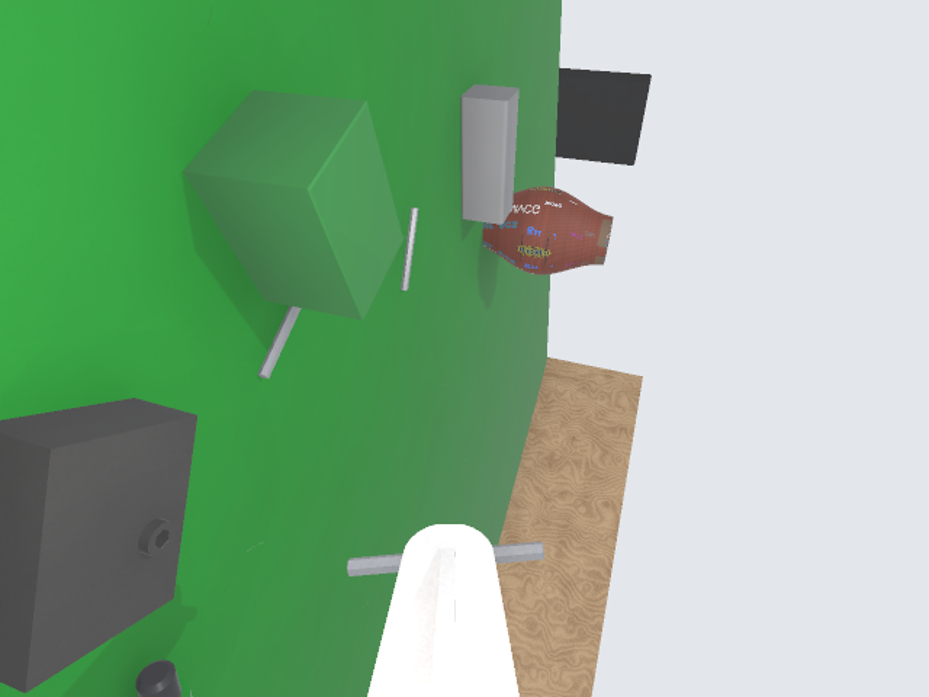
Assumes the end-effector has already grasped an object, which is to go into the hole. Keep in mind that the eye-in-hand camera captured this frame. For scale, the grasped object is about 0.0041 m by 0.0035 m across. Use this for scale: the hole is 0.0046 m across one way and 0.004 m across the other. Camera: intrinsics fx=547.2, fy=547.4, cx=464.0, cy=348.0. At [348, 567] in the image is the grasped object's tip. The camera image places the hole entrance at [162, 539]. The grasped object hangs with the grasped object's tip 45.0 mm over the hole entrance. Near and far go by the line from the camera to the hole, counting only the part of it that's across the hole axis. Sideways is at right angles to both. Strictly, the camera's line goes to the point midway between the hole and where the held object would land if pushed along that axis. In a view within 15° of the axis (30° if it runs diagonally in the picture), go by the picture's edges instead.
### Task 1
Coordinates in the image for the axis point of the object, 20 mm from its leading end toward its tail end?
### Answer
[434, 559]
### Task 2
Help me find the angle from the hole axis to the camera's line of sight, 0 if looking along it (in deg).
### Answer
54
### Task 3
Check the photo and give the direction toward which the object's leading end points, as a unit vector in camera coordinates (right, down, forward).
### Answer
[-0.99, 0.10, 0.03]
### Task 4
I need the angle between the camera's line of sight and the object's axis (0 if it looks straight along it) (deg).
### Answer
75
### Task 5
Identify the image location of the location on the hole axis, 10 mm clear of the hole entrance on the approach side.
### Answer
[197, 551]
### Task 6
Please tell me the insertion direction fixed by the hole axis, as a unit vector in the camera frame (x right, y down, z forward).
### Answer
[-0.95, -0.20, 0.24]
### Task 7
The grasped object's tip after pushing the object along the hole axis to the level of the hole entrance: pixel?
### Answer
[187, 514]
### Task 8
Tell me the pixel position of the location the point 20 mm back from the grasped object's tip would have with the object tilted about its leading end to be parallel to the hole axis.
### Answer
[429, 593]
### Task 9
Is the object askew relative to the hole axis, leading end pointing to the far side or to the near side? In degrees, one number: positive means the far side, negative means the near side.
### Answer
-3
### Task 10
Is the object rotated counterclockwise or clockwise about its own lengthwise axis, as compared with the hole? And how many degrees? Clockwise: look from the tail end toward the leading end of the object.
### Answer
Can't tell exactly from this view: probably between 4 deg counterclockwise and 36 deg counterclockwise. I'd look again from closer, or from another side.
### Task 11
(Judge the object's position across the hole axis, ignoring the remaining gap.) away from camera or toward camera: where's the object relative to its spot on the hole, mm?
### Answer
away from camera, 5 mm
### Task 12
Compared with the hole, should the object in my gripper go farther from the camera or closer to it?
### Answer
It should go closer to the camera.
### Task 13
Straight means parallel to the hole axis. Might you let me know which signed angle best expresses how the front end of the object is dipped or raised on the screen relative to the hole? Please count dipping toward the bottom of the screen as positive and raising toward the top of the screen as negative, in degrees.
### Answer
+21°
